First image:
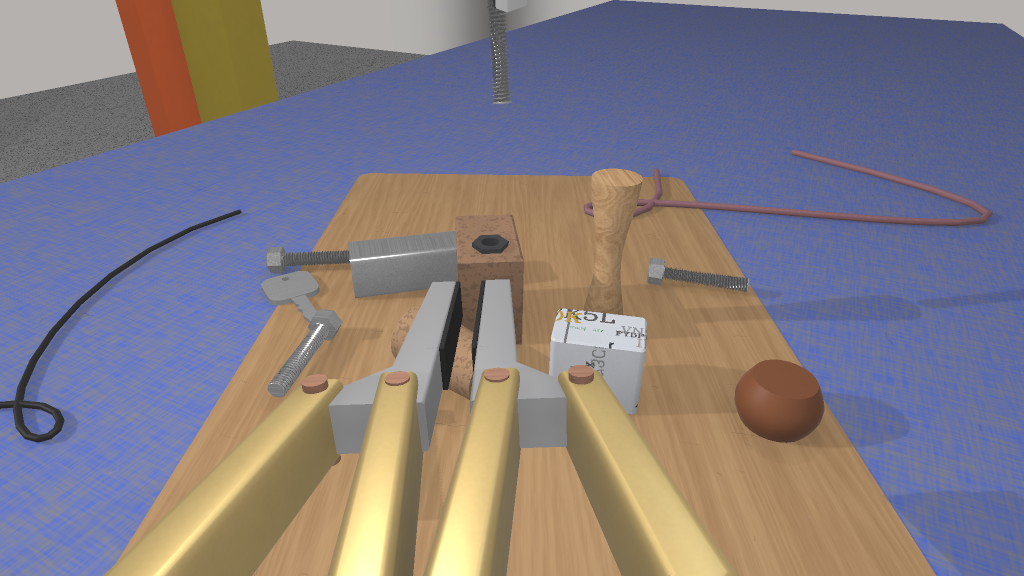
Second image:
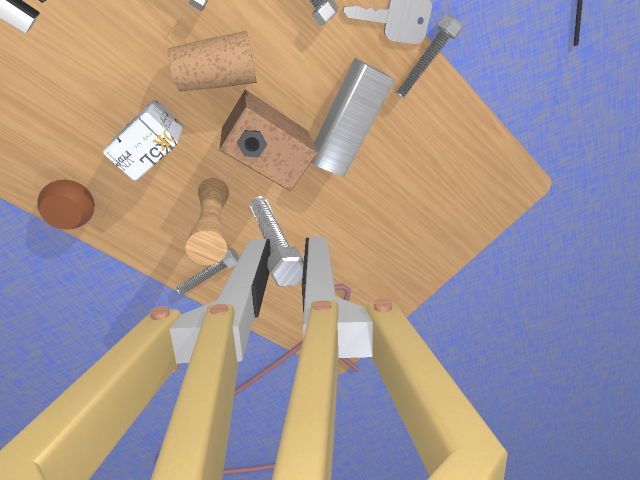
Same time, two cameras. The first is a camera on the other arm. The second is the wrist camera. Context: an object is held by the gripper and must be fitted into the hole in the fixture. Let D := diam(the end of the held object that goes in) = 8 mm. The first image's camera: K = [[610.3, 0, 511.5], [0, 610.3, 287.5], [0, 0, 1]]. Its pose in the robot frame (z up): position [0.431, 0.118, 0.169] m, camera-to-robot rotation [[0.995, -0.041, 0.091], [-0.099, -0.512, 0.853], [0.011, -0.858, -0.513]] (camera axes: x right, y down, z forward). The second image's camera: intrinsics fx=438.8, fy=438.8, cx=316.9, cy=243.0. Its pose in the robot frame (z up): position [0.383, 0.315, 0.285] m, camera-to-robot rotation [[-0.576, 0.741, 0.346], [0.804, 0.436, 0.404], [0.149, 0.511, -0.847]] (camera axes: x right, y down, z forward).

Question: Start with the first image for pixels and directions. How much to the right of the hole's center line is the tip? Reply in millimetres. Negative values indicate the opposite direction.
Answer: 5.1

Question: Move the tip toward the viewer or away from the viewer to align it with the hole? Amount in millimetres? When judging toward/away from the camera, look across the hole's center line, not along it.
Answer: toward, 5.7 mm

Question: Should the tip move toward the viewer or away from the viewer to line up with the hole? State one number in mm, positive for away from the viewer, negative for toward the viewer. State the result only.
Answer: -5.7

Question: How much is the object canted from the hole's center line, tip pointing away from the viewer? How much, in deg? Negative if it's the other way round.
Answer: -9.8

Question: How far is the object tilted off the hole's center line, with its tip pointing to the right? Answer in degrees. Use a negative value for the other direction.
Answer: 3.6
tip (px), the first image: [502, 103]
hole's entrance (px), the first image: [490, 241]
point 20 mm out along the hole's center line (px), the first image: [490, 199]
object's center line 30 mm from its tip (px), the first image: [497, 22]
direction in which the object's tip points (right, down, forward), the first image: [0.06, 0.93, 0.36]
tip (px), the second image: [259, 203]
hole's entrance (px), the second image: [252, 144]
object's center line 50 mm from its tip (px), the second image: [288, 270]
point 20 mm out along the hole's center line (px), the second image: [253, 157]
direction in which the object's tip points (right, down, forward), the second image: [-0.32, -0.54, 0.78]
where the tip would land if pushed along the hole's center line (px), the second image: [255, 157]
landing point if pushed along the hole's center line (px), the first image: [501, 236]

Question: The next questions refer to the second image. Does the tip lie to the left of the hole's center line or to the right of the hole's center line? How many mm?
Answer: right, 1.1 mm

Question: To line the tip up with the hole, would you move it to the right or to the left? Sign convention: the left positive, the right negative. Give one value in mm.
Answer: 1.1
